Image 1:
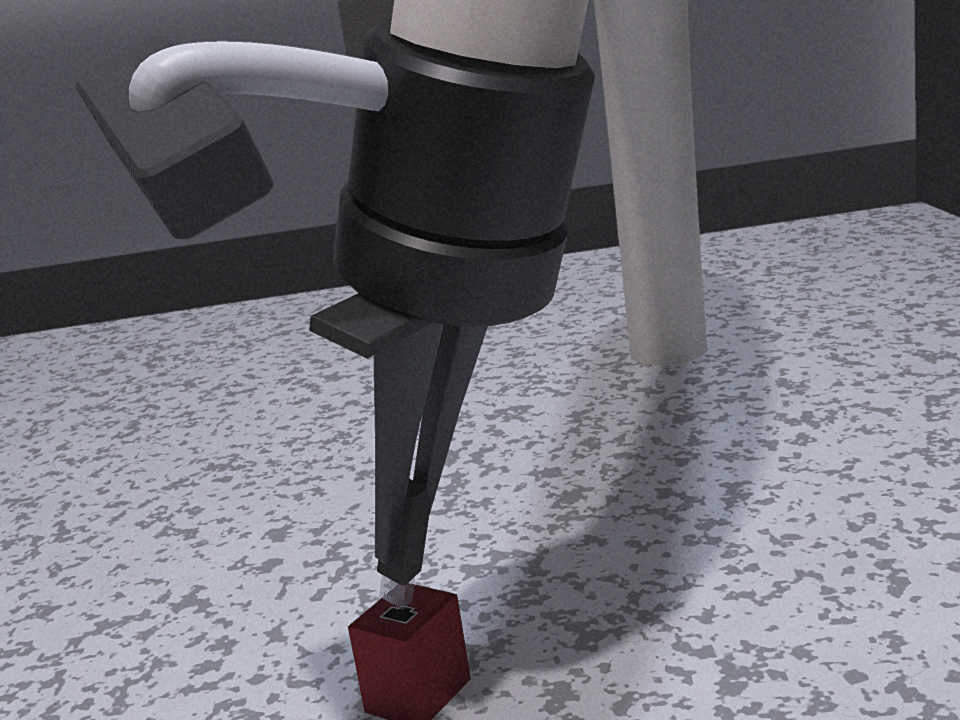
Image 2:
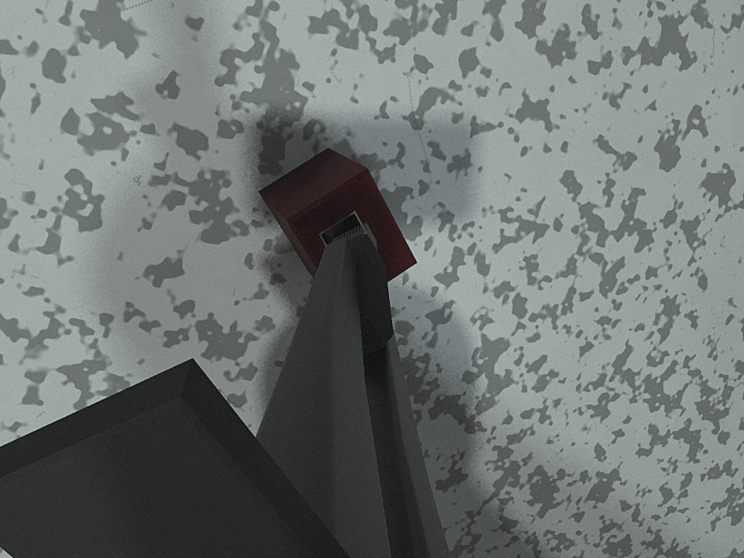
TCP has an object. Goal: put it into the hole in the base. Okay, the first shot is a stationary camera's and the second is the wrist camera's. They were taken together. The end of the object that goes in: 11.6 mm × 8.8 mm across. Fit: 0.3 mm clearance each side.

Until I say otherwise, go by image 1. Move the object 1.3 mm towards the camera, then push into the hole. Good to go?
No. Tilt the object's tail end 13° left and 15° away from the camera, pivoting on its leading end. Then make that move, and guide it straight in.

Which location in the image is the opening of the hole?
(398, 614)

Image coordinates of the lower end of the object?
(395, 599)

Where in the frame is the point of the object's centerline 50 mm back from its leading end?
(408, 501)

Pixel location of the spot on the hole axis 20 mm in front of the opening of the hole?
(391, 571)

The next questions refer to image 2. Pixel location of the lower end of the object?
(354, 239)

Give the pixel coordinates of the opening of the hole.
(343, 233)

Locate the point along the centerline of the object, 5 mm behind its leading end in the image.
(354, 246)

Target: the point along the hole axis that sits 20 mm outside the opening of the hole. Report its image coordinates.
(364, 251)

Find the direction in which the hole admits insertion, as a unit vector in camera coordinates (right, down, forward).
[-0.35, -0.32, 0.88]

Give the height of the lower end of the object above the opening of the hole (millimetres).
6.6 mm

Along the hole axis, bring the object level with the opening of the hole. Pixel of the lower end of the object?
(347, 233)

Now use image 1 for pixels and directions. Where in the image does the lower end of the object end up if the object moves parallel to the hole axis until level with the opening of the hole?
(398, 613)
